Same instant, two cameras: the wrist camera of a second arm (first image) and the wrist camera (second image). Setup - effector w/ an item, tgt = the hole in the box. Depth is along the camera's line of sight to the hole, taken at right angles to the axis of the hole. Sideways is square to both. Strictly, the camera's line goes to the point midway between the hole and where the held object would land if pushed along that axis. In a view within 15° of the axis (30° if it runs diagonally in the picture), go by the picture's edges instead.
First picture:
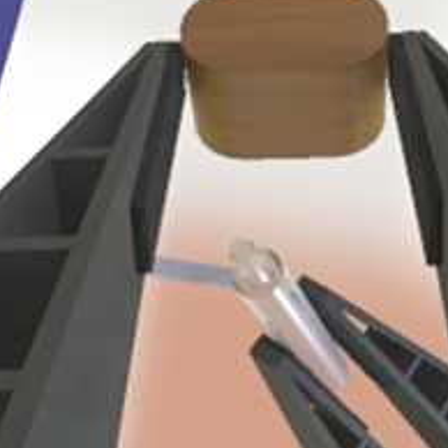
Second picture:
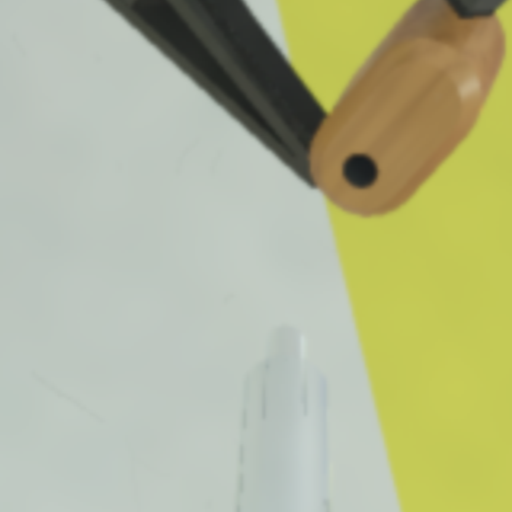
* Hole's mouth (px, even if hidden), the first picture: [247, 126]
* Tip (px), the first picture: [241, 250]
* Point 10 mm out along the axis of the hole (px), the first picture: [252, 179]
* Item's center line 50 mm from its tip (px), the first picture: [315, 354]
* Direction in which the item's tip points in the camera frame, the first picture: [-0.26, -0.48, -0.84]
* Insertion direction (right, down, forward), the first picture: [-0.08, -0.66, -0.75]
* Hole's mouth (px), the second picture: [360, 171]
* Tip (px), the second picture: [285, 342]
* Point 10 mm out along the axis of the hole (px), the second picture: [336, 214]
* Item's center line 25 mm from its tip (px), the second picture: [283, 500]
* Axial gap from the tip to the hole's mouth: 28.8 mm
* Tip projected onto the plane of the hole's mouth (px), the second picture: [359, 203]
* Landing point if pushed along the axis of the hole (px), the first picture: [222, 112]
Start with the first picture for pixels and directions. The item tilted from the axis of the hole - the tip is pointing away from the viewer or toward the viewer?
Toward
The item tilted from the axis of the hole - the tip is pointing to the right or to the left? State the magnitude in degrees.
Left, 12°
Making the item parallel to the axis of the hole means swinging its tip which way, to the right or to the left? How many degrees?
Right, 12°
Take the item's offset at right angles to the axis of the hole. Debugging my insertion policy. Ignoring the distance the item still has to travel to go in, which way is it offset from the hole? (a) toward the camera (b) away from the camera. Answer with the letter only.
b
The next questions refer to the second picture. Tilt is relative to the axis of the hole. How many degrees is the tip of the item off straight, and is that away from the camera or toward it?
8°, away from the camera
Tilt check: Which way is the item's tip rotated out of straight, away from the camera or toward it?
The tip is rotated 8° away from the camera.
